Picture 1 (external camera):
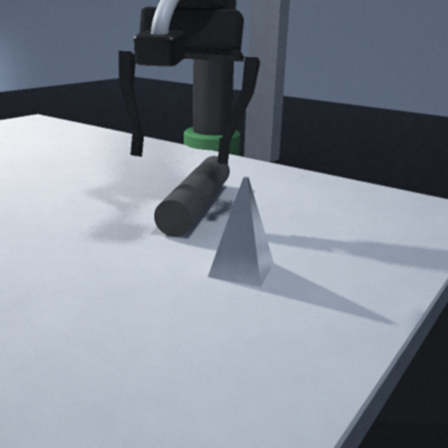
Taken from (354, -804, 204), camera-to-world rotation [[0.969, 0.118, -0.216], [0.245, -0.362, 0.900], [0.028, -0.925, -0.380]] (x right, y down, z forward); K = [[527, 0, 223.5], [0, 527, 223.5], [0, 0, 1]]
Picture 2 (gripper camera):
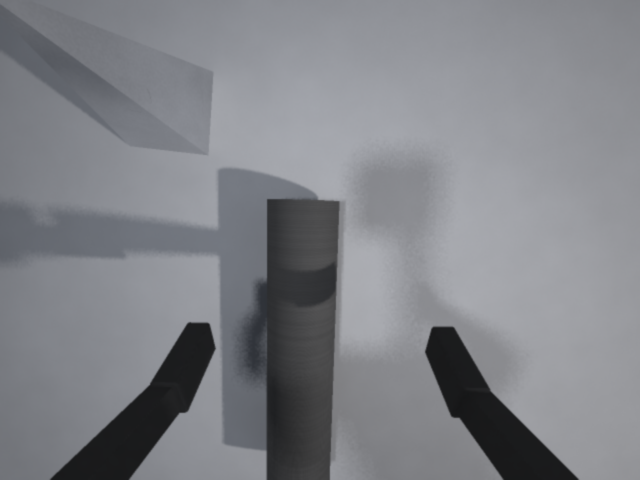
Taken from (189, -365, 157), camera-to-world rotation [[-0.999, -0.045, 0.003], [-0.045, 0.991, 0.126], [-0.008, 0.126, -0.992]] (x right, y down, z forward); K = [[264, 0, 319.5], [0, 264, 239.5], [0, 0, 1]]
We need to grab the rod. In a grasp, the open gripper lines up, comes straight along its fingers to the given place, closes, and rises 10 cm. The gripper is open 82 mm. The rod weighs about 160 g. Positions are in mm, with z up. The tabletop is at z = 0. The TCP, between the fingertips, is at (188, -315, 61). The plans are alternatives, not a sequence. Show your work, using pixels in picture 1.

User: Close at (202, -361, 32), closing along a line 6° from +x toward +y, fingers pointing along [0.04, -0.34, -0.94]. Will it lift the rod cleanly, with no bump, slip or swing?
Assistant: Open fingertips: (135, 200) and (221, 206)
Their height above the table: 32 mm
Way in: clear.
The fingers overlap it by 7 mm from their tips.
They meet a corner or a slope.
That's too steep for friction to hold.
Answer: No

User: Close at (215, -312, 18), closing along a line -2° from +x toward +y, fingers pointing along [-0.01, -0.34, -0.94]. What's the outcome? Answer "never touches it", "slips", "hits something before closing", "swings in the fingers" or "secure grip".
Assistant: Open fingertips: (168, 197) and (243, 206)
Their height above the table: 18 mm
Way in: clear.
The fingers overlap it by 22 mm from their tips.
Width at the pads: 37 mm
Once gripped, the pads press on it about 5° from head-on.
Weight: about 160 g
Center of mass: (196, 191)
The pads can hold that.
Answer: secure grip

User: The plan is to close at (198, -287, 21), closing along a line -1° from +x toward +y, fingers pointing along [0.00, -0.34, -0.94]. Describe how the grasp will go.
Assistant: Open fingertips: (160, 186) and (233, 194)
Their height above the table: 21 mm
Way in: clear.
The fingers overlap it by 19 mm from their tips.
Width at the pads: 36 mm
Once gripped, the pads press on it about 5° from head-on.
Weight: about 160 g
Center of mass: (196, 191)
The pads can hold that.
Answer: It's held firmly, and lifts cleanly.

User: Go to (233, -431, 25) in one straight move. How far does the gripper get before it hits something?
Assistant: Path of the gripper's tip: (178, 159) to (185, 243)
Height above the table: 61 mm to 25 mm
After 91 mm, a finger hits the steel pyramid at (233, 220).
Answer: About 91 mm

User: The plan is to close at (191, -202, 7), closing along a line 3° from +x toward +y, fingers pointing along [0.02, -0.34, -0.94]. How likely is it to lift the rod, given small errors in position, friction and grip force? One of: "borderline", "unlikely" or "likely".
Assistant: Open fingertips: (179, 176) and (243, 182)
Their height above the table: 7 mm
Way in: clear.
The fingers overlap it by 19 mm from their tips.
Width at the pads: 36 mm
Once gripped, the pads press on it head-on.
Weight: about 160 g
Center of mass: (196, 191)
The pads can hold that.
Answer: likely

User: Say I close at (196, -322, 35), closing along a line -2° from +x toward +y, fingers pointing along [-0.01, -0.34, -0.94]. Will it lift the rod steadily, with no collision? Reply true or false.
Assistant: Open fingertips: (147, 182) and (223, 191)
Their height above the table: 35 mm
Way in: clear.
The fingers overlap it by 4 mm from their tips.
They meet a corner or a slope.
That's too steep for friction to hold.
Answer: false
